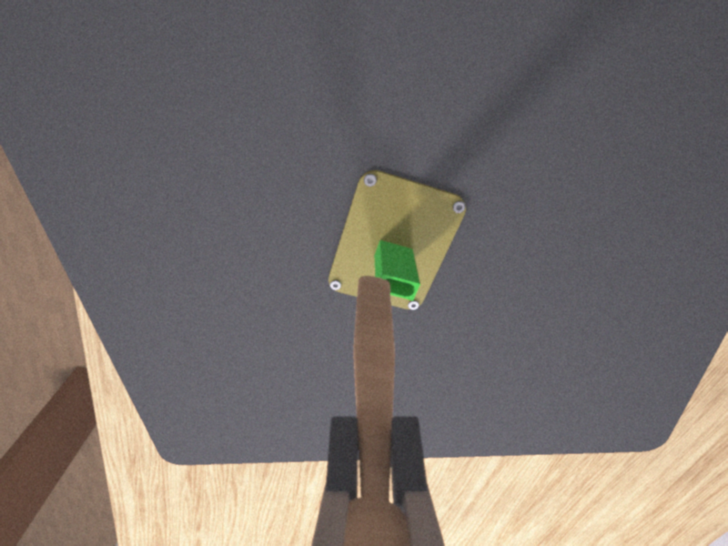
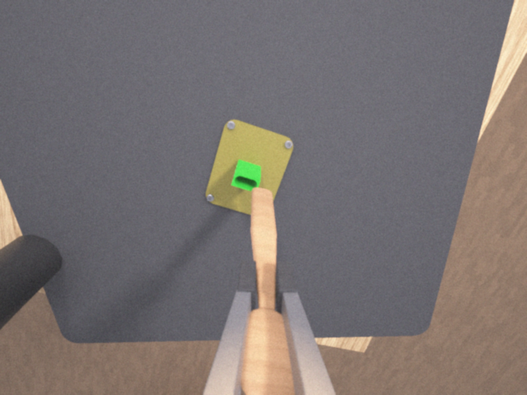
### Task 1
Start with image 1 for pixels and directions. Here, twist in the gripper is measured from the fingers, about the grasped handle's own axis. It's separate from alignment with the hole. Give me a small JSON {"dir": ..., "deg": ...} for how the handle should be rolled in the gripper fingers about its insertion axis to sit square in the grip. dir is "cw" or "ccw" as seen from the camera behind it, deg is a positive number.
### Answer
{"dir": "ccw", "deg": 13}

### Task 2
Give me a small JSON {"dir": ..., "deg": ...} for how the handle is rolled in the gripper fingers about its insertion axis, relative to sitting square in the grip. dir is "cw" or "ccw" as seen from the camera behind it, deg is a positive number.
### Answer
{"dir": "cw", "deg": 13}

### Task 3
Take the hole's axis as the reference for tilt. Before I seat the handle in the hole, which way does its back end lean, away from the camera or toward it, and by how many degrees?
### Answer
Toward the camera, by 5 degrees.

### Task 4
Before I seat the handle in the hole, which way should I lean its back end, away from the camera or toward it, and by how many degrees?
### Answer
Away from the camera, by 5 degrees.

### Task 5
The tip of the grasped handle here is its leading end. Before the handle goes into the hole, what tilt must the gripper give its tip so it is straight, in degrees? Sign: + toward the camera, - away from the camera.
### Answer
+5°

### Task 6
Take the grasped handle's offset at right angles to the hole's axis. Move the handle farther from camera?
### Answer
Yes

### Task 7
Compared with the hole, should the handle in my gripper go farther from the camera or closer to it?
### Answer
It should go farther from the camera.

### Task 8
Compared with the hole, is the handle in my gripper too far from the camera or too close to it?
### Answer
It's too close to the camera.

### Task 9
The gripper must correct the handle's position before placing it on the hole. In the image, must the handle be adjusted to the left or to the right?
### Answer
To the right

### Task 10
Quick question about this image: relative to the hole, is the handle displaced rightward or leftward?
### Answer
It's displaced leftward.

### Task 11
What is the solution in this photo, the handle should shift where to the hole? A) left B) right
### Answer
B

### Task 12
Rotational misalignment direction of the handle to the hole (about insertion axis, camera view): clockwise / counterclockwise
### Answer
counterclockwise

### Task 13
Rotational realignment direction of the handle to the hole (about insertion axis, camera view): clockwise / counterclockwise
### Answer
clockwise
